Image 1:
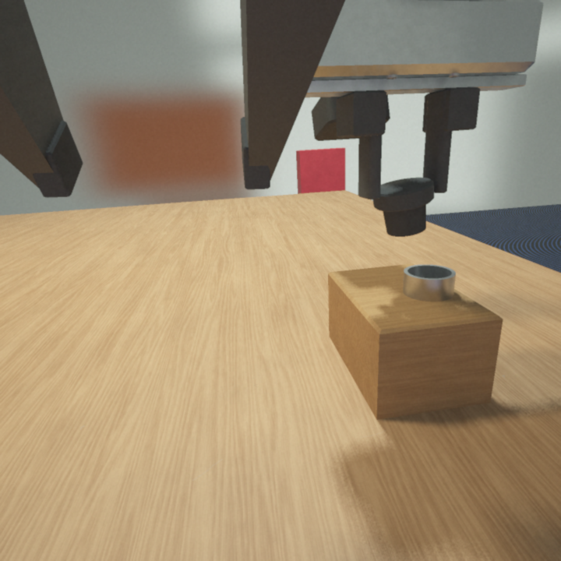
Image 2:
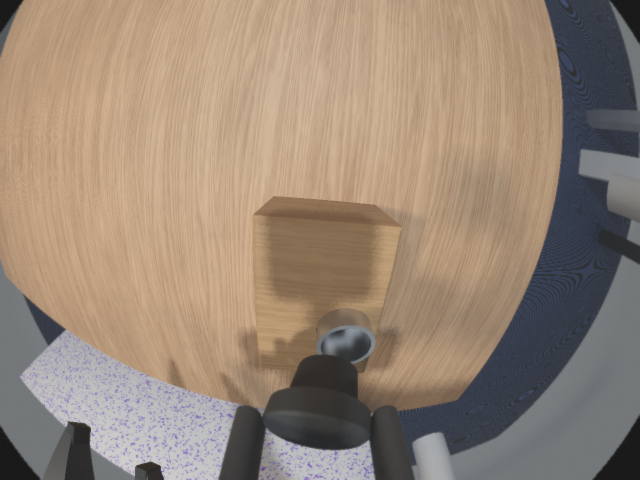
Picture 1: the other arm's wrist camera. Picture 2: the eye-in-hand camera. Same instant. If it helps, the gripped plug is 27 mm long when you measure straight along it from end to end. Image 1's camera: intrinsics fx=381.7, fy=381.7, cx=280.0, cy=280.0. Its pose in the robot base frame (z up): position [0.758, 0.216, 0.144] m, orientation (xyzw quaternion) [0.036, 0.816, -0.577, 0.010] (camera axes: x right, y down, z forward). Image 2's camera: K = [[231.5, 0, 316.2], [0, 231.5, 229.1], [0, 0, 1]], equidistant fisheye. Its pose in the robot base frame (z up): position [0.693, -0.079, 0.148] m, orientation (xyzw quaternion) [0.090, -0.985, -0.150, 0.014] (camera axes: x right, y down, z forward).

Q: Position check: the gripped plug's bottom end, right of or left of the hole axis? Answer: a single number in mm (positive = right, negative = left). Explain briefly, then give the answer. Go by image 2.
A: Leading end at (327,372), hole at (346,347)
Gap along the axis ≈ 24.5 mm
Pushed straight in, it lands at (325,331)
Its miss has a component of 18.6 px left
Scale that way ≈ 2.12 px/mm
Offset = 18.6 / 2.12 = 8.8 mm
Answer: -8.8
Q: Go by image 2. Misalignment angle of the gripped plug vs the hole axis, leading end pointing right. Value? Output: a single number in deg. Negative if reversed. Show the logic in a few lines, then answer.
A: Leading end at (327,372)
20 mm back along its center line: (318,418)
If it were straight, that would be at (329,417)
The difference has a component of 12.1 px left
At about 3.13 px/mm, that's 12.1 / 3.13 = 3.9 mm
Its rear end leans asin(3.9 / 20) = 11° that way, so its leading end points right
Answer: 11
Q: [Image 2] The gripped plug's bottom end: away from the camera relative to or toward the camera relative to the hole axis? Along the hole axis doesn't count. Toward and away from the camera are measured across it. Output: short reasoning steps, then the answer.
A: Image 2: leading end at (327,372), hole at (346,347)
Image 1: leading end at (406,229), hole at (429,271)
Let g be the gap along the axis, d the offset away from image 2's camera, and s the offset to the right in image 2
s ≈ -8.8 mm
In image 2 it looks 9.1 mm out along the axis: 0.73 g + 0.68 d + 0.03 s = 9.1
In image 1 it looks 24.4 mm out along the axis: 0.95 g - 0.24 d + 0.21 s = 24.4
Solving: g = 24.5 mm, d = -12.5 mm
Answer: Toward
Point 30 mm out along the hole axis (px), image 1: (433,222)
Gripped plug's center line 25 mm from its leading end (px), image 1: (402,188)
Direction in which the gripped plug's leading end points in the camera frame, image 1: [0.23, 0.88, 0.41]
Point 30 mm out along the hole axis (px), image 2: (353,397)
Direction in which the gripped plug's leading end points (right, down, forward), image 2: [0.19, -0.34, 0.92]
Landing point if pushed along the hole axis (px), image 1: (404,268)
